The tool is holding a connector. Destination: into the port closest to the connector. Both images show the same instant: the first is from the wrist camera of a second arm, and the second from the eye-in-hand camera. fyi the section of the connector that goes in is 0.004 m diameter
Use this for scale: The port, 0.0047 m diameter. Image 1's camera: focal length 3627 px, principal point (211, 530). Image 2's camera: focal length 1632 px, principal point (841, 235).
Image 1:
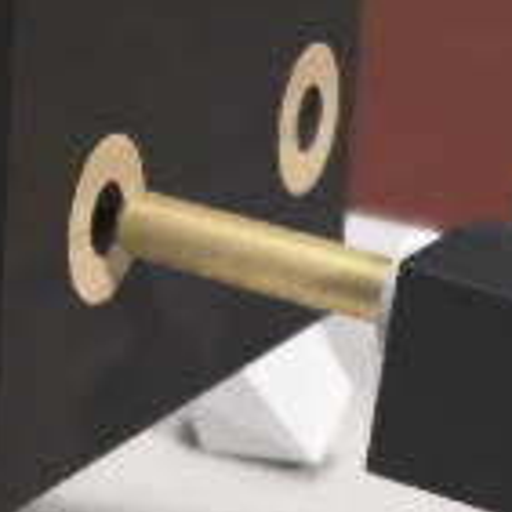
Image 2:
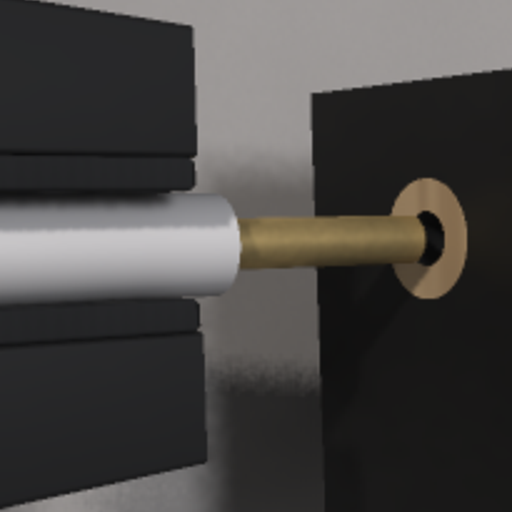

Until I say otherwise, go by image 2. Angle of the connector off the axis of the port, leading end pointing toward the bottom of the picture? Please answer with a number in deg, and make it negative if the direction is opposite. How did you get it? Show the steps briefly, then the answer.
Leading end at (417, 239)
30 mm back along its center line: (53, 249)
If it were straight, that would be at (71, 250)
The difference has a component of 1.4 px toward the top of the picture
At about 14.32 px/mm, that's 1.4 / 14.32 = 0.1 mm
Its rear end leans asin(0.1 / 30) = 0° that way
Answer: 0

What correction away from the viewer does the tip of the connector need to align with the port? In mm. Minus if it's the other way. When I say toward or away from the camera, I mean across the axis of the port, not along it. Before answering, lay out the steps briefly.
Image 2: leading end at (417, 239), port at (427, 238)
Image 1: leading end at (124, 219), port at (106, 219)
Let g be the gap along the axis, d the offset away from image 2's camera, and s the offset downward in image 2
s ≈ 0.0 mm
In image 2 it looks 0.8 mm out along the axis: 0.77 g + 0.63 d = 0.8
In image 1 it looks -0.1 mm across the axis (down is positive): 0.96 d - 0.28 s = -0.1
Solving: g = 1.1 mm, d = -0.1 mm
Answer: 0.1

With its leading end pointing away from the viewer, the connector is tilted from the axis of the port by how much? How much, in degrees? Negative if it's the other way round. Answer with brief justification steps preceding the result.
If it were straight, the connector would be seen about 51° from end-on
It's seen about 56° from end-on
Its rear end leans 56 - 51 = 5° away from the viewer, so its leading end points toward the viewer
Answer: -5
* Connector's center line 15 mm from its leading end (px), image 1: (354, 283)
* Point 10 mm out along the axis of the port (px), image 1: (259, 246)
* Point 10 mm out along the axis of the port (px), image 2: (327, 241)
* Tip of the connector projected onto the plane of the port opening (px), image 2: (428, 238)
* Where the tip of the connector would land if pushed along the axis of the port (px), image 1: (106, 216)
